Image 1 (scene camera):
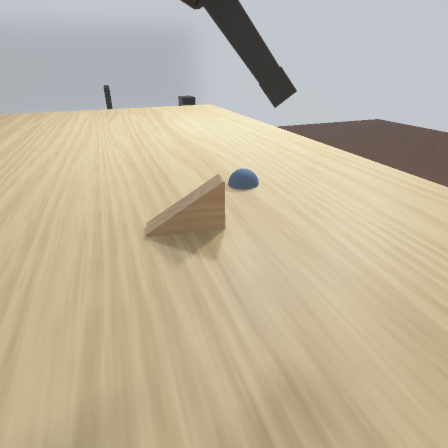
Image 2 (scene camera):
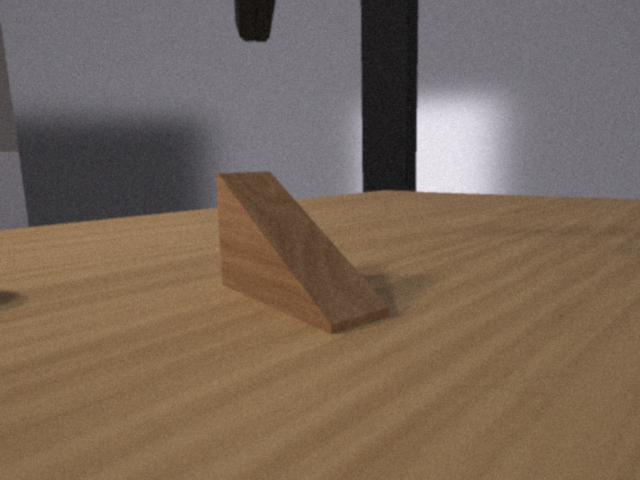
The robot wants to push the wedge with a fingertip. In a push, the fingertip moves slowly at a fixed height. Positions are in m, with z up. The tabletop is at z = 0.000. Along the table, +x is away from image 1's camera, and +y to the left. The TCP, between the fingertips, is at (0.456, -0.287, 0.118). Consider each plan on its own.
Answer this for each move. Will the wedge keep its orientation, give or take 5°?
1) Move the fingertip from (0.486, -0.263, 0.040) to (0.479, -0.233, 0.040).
Yes.
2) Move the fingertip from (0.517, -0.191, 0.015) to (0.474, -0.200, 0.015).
No.
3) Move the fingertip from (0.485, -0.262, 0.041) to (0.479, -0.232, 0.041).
Yes.
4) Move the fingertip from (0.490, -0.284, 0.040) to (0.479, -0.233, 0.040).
Yes.
